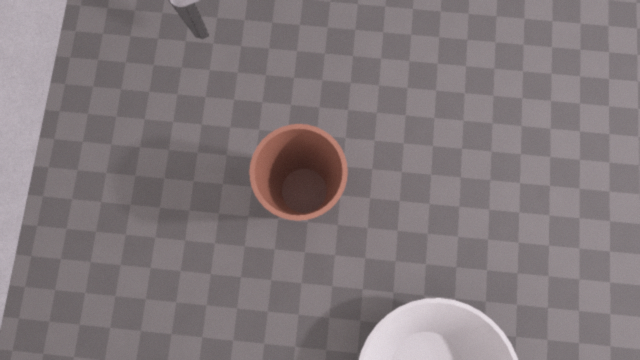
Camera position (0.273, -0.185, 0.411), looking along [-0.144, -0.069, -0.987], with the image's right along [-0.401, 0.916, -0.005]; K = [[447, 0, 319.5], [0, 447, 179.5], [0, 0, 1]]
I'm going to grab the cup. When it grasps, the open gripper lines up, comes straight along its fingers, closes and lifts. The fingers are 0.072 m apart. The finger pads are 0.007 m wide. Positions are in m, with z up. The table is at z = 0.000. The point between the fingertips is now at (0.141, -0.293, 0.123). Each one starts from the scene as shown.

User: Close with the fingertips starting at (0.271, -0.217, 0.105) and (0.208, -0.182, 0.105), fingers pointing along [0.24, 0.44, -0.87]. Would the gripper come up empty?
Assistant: Yes.

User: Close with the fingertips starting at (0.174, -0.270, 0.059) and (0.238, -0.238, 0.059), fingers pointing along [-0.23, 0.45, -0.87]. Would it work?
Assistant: No
